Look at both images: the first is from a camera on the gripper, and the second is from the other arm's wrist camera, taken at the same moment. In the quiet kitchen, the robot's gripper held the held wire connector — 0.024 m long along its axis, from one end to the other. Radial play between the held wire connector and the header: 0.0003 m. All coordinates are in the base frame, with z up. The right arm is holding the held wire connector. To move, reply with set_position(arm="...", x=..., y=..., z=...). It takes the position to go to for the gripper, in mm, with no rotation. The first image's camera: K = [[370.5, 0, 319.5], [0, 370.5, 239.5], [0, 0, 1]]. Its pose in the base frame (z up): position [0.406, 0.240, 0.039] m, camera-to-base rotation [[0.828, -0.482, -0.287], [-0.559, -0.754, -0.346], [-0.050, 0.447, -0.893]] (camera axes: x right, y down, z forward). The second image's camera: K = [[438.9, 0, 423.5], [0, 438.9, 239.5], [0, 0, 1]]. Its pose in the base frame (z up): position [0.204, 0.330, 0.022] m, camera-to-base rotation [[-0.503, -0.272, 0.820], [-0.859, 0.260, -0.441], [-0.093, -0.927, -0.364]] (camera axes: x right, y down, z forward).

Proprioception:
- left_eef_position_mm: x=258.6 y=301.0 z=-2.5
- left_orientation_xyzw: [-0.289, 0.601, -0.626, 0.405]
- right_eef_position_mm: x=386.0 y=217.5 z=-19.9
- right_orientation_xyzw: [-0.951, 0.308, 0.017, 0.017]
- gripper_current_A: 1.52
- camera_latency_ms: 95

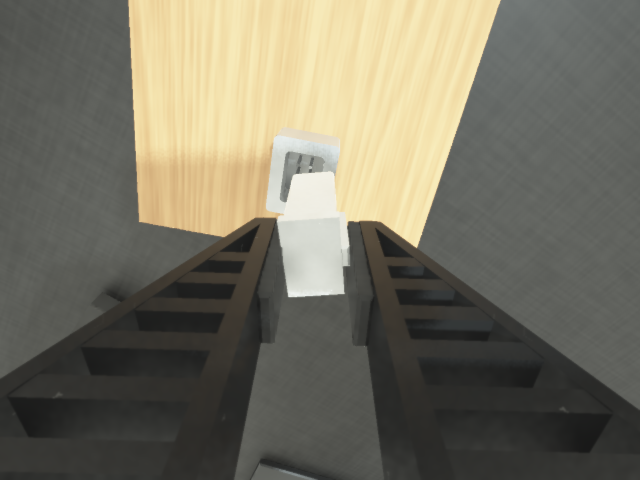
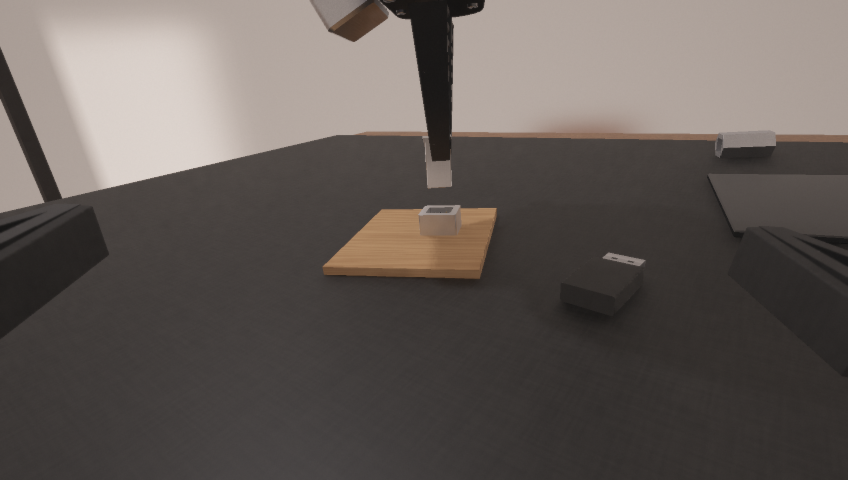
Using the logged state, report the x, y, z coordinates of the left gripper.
x=258.6 y=301.0 z=-2.5
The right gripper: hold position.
set_position(arm="right", x=386.0, y=217.5, z=-19.9)
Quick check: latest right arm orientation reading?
[-0.951, 0.308, 0.017, 0.017]
